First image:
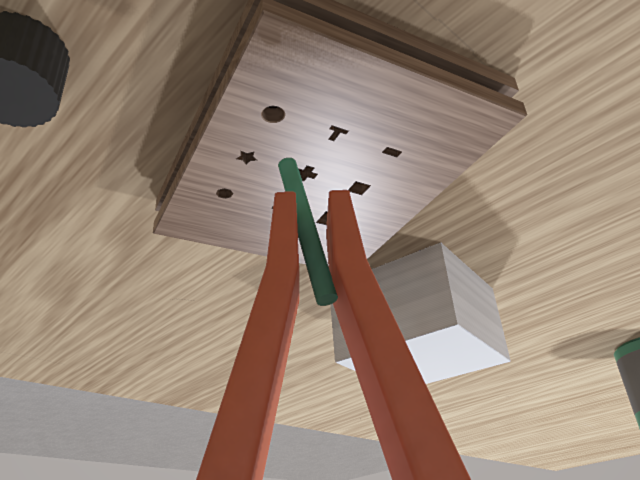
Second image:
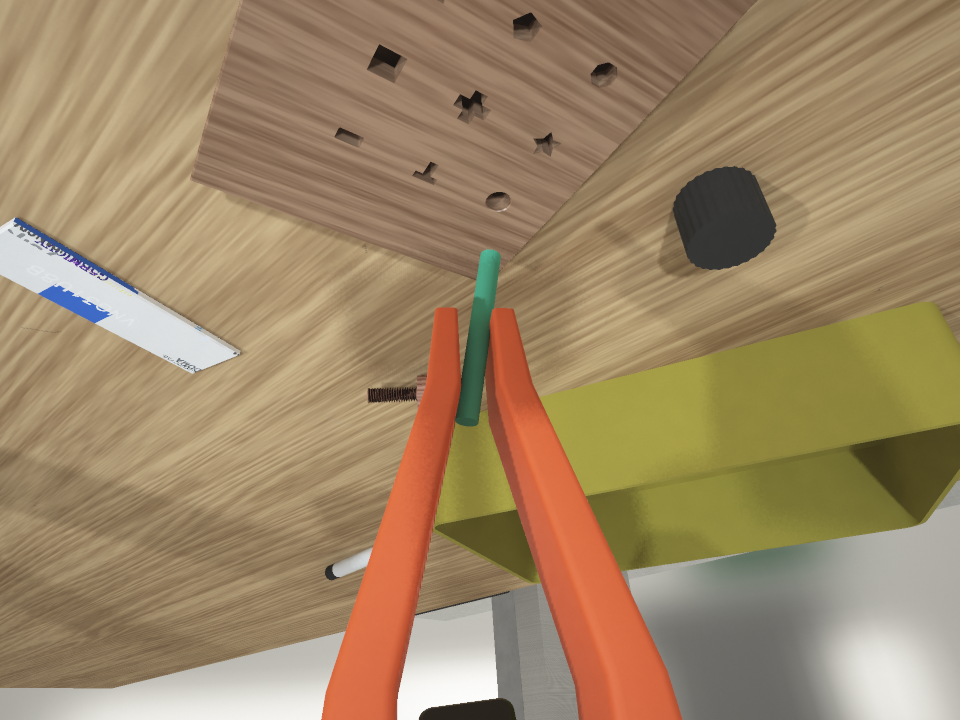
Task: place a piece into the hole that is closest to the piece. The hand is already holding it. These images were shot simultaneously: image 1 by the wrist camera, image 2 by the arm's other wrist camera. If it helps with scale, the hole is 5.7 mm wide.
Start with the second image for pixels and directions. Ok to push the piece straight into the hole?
Not yet. Swing the piece's back end 11° right and 3° towards the camera, pivoting on its tip. Move the piece 3.0 mm right. Then guide it straight in.
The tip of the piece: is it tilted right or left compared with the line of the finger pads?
Right
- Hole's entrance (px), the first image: x=273, y=114
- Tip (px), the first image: x=287, y=164
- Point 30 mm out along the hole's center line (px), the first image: x=275, y=210
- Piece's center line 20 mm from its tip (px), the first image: x=305, y=227
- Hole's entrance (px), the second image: x=498, y=202
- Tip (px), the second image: x=490, y=255
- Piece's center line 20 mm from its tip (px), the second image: x=479, y=334
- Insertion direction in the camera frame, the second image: [-0.06, -0.85, 0.53]
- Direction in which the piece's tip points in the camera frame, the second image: [0.12, -0.88, 0.46]
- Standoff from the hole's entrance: 16.5 mm
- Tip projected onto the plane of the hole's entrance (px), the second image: x=485, y=202
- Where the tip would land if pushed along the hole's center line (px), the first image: x=285, y=113
